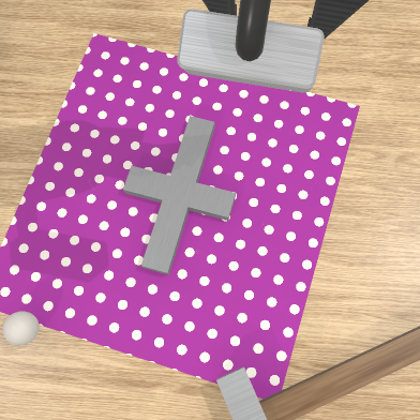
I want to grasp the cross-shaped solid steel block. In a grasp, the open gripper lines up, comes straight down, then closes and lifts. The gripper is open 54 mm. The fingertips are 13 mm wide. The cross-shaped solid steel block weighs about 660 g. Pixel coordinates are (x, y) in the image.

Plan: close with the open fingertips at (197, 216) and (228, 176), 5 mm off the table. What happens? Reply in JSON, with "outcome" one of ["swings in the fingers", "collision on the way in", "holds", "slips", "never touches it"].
{"outcome": "swings in the fingers"}
